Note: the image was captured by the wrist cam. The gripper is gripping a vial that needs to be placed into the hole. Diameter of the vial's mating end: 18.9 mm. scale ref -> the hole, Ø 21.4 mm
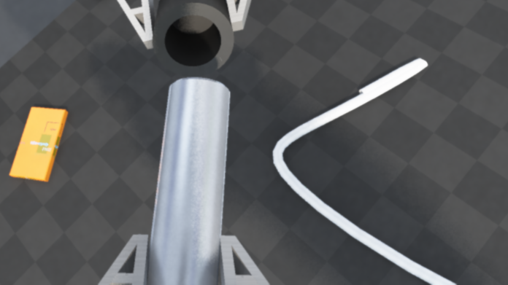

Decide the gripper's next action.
Tilt the vial's tail end 6° to the right and 36° nearer to the camera, pivoting on its tip. Move the vial 2 mm to the left and 1 mm nearer to the camera. Then slide it straight in.

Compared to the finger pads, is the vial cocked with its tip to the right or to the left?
right

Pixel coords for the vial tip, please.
(199, 88)

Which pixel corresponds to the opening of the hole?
(192, 41)

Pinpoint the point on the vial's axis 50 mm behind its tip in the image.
(183, 259)

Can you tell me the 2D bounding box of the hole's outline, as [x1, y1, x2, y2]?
[164, 15, 221, 66]

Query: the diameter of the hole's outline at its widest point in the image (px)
57 px

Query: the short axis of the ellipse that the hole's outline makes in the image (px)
51 px

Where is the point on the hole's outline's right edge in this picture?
(221, 40)

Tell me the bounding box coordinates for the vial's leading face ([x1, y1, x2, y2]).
[172, 77, 226, 98]

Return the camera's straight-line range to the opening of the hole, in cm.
16.0 cm

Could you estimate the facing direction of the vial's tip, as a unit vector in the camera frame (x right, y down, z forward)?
[0.12, -0.92, 0.38]

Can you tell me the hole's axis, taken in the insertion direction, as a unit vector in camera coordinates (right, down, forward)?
[0.06, -0.52, 0.86]

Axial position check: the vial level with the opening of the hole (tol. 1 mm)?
no

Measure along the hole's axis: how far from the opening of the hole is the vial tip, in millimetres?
32 mm

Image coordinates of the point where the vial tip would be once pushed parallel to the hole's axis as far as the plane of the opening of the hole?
(198, 44)

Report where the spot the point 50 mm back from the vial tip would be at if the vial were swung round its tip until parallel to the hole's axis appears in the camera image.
(203, 211)
